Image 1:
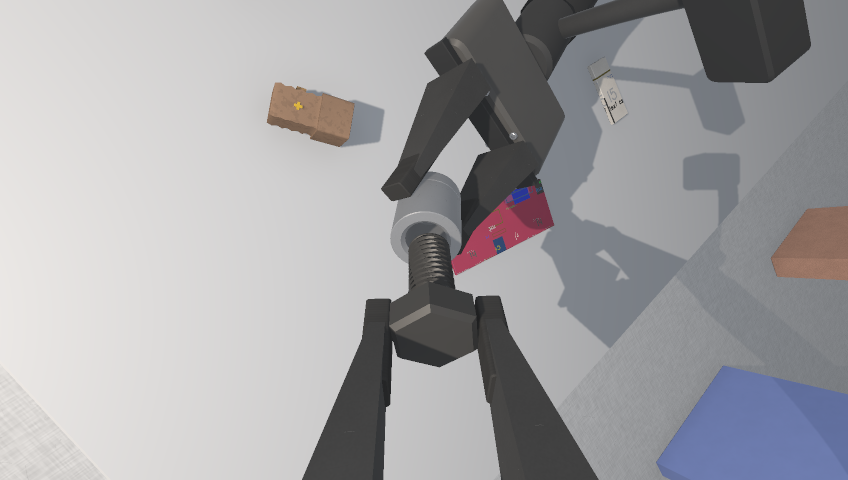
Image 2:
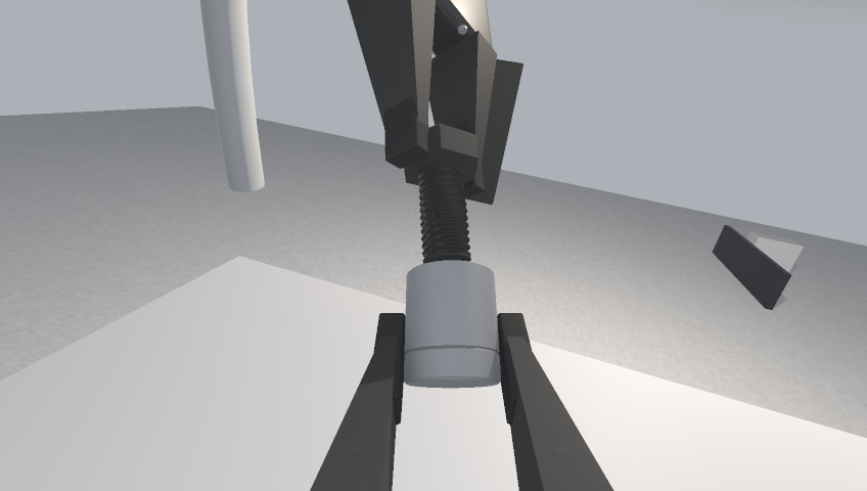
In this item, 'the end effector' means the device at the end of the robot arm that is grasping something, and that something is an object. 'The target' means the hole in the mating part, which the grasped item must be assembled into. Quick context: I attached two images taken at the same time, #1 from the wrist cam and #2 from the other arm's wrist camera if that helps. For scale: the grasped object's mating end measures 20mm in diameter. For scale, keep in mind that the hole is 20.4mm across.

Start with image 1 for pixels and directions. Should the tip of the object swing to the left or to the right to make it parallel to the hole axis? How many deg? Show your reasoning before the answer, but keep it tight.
Tip at [429, 248]
50 mm back along its center line: [434, 331]
If it were straight, that would be at [422, 331]
The difference has a component of 12.7 px to the right
At about 2.68 px/mm, that's 12.7 / 2.68 = 4.7 mm
Its tail end leans asin(4.7 / 50) = 5° that way, so its tip points to the left
Final answer: right, 5°
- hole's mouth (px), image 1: [425, 241]
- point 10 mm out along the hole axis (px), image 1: [424, 254]
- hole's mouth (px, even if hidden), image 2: [450, 276]
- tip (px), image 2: [447, 262]
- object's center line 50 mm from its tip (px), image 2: [439, 154]
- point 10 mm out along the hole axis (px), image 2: [449, 252]
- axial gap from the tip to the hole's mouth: 5.1 mm
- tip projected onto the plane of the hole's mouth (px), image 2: [447, 274]
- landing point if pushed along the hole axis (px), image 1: [429, 242]
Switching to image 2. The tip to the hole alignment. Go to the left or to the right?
right
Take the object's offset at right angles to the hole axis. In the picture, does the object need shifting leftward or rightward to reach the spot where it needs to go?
It needs shifting rightward.
